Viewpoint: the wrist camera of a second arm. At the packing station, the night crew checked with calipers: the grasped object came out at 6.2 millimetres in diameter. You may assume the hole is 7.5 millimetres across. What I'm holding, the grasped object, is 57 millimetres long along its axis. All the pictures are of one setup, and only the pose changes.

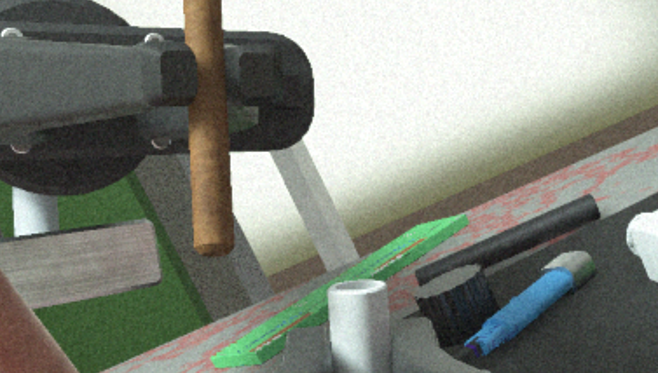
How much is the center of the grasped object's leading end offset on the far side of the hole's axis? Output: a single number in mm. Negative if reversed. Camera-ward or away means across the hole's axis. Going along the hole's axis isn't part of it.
-8.1
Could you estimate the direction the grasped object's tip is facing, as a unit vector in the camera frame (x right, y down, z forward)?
[0.12, 0.97, -0.22]

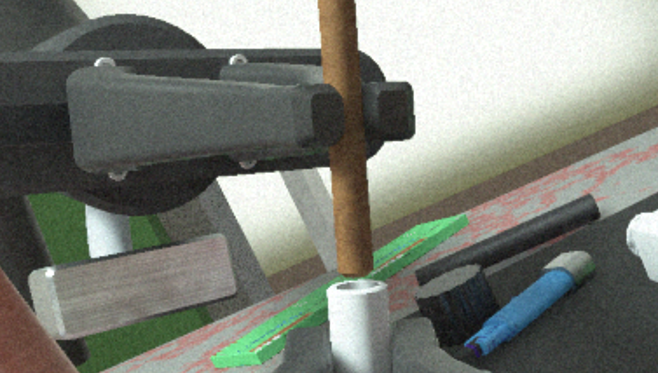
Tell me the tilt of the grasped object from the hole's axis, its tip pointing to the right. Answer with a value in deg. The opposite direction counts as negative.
0
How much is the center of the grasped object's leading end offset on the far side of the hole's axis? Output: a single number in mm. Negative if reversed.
0.0
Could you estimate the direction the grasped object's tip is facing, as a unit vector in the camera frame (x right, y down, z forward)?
[0.05, 0.99, 0.16]

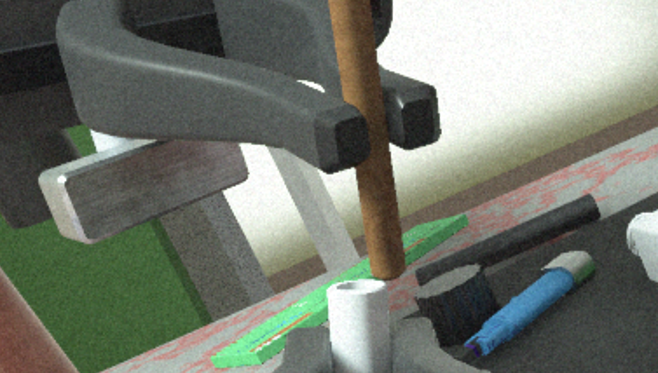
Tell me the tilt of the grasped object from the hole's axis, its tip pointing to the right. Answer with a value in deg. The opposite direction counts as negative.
4
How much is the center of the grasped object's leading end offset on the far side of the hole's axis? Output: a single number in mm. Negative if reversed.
0.1
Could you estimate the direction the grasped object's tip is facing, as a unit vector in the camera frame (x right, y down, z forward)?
[0.08, 0.90, 0.43]

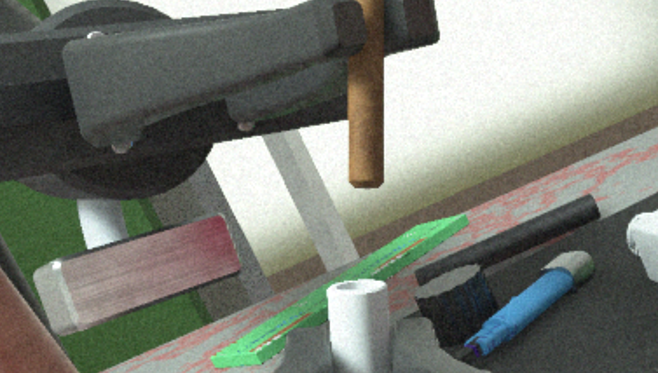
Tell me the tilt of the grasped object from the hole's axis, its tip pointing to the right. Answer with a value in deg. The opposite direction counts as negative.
-4
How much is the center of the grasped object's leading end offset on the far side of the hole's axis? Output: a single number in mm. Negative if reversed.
1.4
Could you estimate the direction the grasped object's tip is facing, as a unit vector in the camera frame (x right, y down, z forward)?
[0.00, 1.00, -0.03]

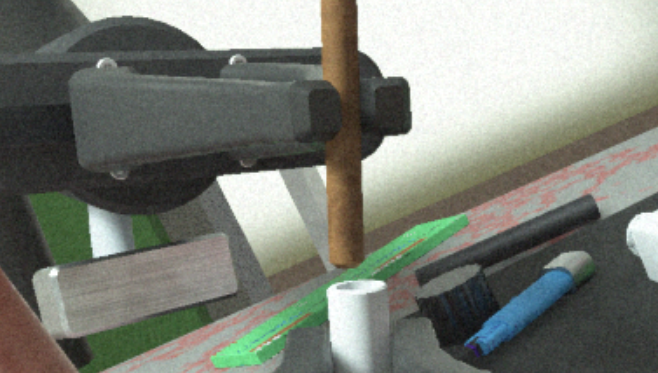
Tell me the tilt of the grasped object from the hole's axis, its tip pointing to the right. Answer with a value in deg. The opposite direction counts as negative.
-2
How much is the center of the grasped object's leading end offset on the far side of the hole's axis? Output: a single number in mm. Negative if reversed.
4.1
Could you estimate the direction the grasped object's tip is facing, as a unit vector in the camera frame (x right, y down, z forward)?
[0.00, 0.99, 0.17]

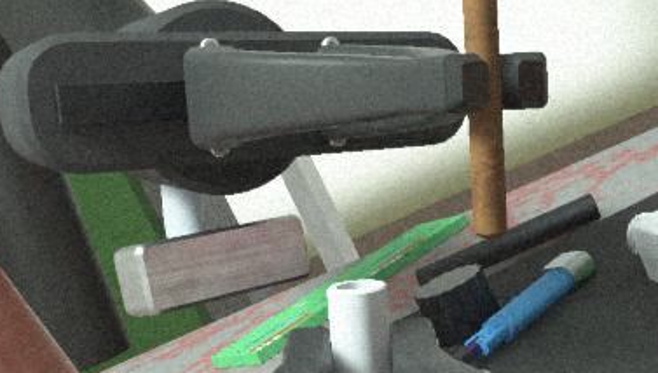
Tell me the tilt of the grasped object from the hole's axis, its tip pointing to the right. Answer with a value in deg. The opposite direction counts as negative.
0
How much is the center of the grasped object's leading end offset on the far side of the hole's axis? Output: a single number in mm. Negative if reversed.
7.9
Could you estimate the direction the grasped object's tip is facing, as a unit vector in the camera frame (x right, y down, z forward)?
[0.05, 0.99, 0.16]

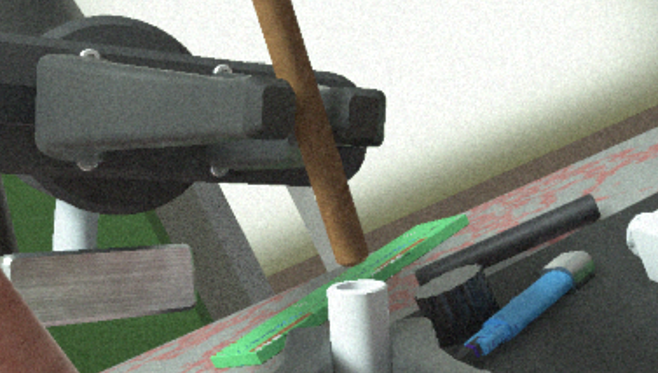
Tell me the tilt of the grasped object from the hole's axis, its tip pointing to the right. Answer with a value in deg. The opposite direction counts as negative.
13
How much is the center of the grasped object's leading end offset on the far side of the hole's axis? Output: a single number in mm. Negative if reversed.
6.4
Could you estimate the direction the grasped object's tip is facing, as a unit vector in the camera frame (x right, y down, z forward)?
[0.25, 0.92, 0.29]
